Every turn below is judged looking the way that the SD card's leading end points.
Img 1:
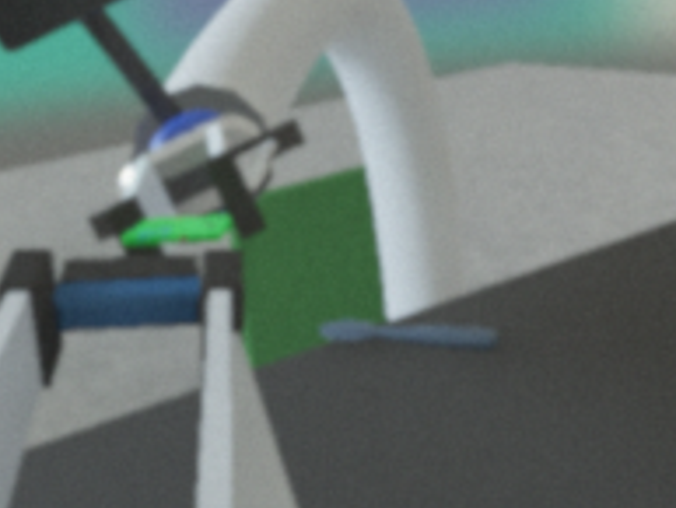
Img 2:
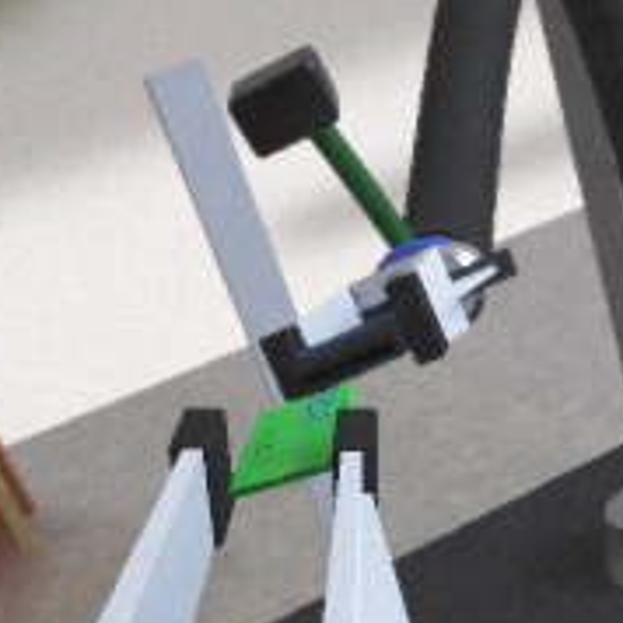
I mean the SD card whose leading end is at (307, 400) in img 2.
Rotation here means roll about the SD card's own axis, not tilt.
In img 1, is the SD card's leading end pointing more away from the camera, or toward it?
Toward
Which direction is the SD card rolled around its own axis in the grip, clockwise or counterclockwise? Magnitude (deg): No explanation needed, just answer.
23.1° counterclockwise
